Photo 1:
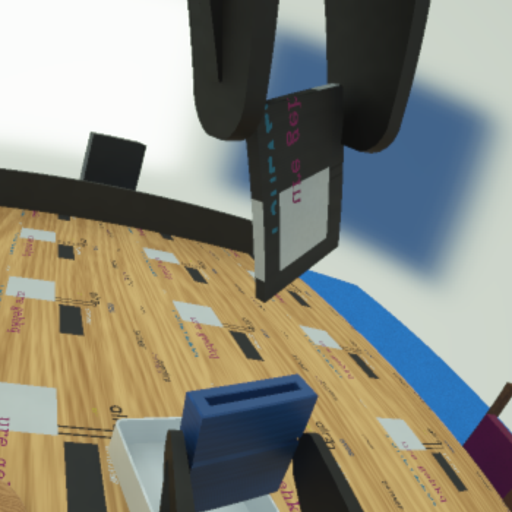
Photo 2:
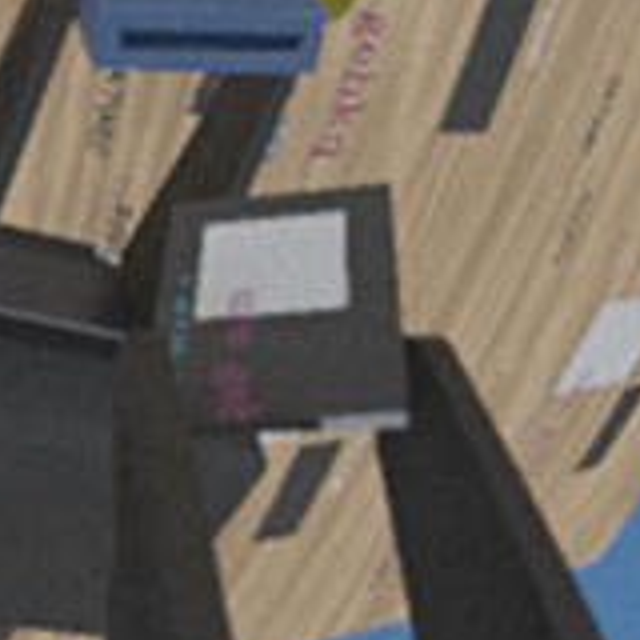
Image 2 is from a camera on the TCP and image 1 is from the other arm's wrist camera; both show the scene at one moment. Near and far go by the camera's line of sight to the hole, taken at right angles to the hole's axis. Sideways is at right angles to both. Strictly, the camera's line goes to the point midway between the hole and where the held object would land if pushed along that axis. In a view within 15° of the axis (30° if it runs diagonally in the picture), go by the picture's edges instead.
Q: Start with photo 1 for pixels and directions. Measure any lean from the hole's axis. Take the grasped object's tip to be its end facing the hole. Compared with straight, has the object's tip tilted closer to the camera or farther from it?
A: Farther from the camera.
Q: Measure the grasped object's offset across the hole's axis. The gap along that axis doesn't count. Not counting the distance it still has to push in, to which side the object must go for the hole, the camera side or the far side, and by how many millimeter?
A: To the far side, 3 mm.
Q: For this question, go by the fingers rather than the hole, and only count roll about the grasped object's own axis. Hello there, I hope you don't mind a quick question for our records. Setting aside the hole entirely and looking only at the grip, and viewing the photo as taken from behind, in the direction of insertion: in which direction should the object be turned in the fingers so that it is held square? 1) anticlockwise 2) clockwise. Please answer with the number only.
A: 2
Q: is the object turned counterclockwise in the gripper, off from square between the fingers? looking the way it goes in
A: yes
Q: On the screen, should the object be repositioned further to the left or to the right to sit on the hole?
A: It should be repositioned further to the left.
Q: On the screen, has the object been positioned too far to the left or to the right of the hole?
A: It has been positioned too far to the right.
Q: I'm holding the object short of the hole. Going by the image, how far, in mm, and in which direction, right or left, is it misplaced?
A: 3 mm, right
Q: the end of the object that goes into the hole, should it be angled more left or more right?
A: left
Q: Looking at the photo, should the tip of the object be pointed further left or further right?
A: It should be pointed further left.
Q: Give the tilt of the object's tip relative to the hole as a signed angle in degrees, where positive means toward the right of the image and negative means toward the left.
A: +8.3°
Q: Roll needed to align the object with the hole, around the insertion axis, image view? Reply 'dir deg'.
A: cw 19.8
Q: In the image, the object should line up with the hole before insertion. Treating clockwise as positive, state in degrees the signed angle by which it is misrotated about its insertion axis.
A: -19.8°
